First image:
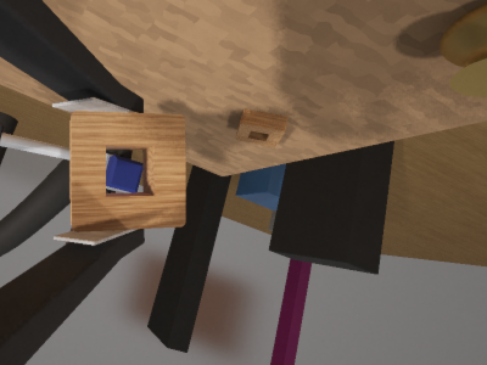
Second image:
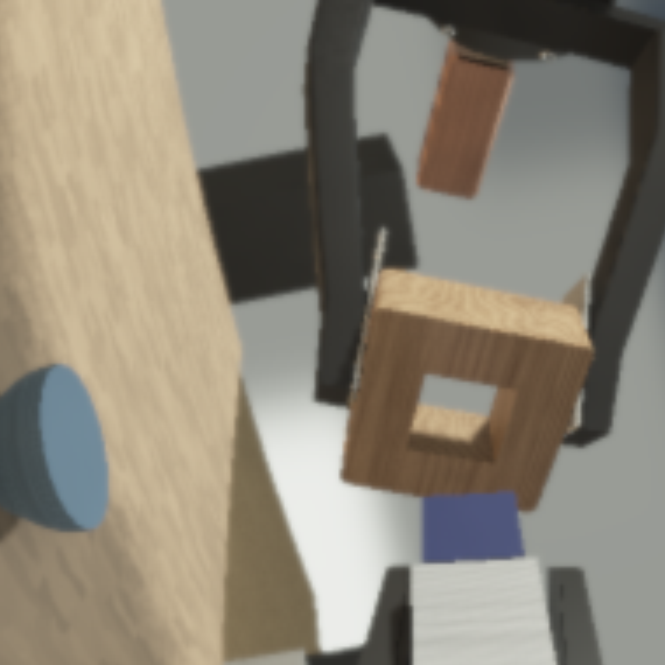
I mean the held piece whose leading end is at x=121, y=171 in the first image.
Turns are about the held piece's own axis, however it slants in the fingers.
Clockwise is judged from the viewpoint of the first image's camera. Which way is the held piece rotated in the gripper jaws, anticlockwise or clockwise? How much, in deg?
0 deg
